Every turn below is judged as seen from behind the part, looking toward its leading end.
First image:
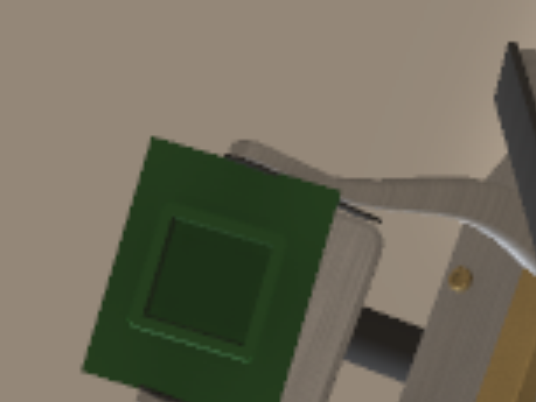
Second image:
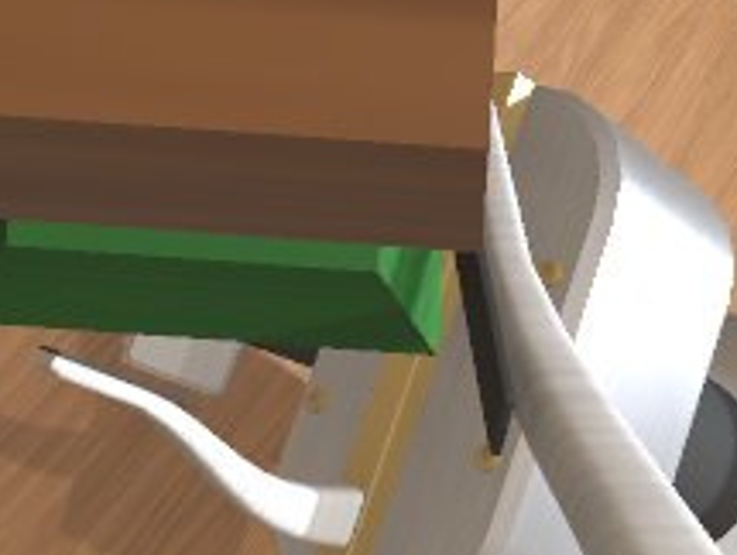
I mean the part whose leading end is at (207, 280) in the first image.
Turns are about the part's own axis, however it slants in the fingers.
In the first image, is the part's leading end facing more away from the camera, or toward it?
Toward
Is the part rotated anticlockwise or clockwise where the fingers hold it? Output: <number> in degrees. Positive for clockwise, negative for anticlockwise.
4
